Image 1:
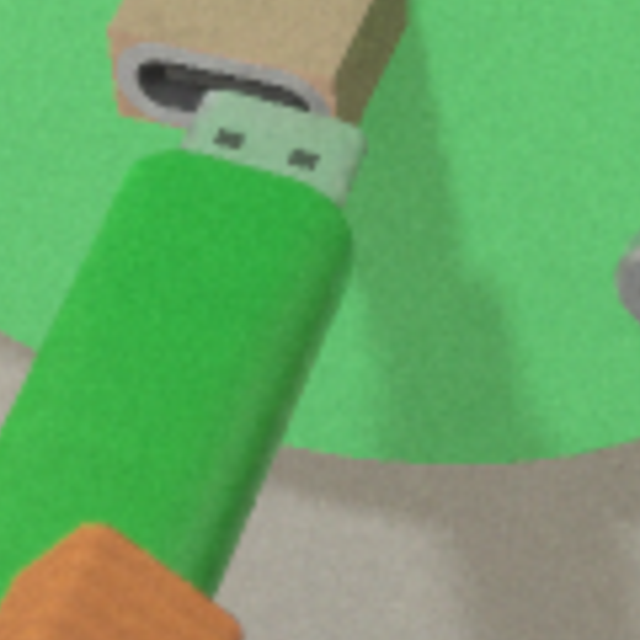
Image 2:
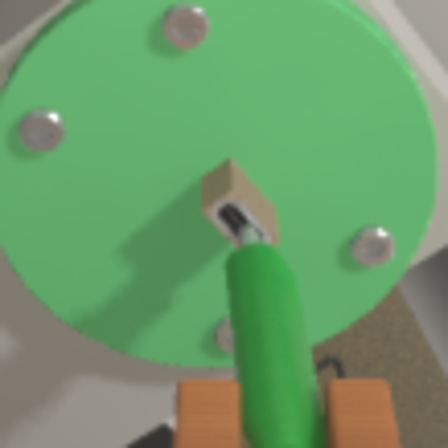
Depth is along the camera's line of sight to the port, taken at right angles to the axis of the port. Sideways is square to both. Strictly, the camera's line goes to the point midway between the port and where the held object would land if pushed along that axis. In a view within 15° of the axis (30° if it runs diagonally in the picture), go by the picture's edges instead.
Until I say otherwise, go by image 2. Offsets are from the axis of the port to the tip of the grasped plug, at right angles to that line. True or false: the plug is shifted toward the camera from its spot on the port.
False

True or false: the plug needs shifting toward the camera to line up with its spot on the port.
True

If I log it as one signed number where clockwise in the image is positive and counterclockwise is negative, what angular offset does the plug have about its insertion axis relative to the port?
6°

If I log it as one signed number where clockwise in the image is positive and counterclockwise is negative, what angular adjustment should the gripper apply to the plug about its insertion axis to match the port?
-6°

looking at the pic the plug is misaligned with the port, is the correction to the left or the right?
to the left

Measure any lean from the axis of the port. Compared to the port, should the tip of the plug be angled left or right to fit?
Right.

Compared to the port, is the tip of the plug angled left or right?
Left.

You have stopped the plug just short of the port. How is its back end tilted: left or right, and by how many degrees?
Right, 2°
